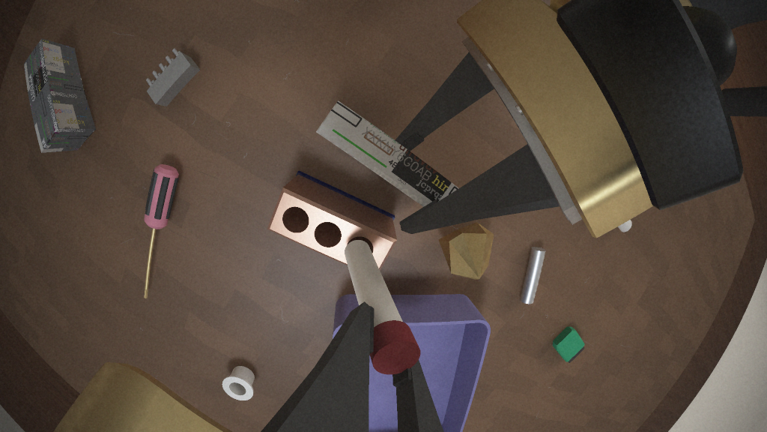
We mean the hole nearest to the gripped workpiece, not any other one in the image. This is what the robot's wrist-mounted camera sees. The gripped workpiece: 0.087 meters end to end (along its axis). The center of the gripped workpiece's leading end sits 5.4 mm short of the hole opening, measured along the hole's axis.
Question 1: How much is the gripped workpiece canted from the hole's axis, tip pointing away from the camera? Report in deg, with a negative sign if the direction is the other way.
-2.5
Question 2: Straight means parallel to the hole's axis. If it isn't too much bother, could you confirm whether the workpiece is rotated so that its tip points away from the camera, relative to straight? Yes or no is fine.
No
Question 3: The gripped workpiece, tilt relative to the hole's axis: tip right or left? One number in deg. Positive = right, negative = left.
-11.9
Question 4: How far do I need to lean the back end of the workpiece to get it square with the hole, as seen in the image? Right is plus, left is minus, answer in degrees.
-11.9°
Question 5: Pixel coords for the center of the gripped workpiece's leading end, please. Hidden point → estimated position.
(356, 250)
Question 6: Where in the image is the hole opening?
(359, 249)
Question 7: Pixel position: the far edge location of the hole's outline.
(358, 261)
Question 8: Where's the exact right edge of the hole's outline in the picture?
(373, 250)
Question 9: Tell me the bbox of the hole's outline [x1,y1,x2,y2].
[346, 236, 373, 261]
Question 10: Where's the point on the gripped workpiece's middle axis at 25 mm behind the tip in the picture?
(364, 272)
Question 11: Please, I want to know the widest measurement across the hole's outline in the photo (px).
27 px
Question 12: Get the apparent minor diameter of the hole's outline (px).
25 px
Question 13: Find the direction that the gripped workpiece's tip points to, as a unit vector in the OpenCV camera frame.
[-0.24, -0.37, 0.90]
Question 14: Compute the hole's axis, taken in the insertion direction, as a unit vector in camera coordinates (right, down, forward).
[-0.04, -0.31, 0.95]
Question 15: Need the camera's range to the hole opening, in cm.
19.3 cm
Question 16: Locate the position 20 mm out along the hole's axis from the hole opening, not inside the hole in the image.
(358, 264)
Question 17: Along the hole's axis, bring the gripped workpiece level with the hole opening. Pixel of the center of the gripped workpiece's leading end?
(357, 247)
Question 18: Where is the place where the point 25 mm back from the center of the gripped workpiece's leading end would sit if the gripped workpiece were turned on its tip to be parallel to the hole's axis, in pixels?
(355, 270)
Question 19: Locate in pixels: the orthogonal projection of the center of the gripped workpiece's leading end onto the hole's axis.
(359, 252)
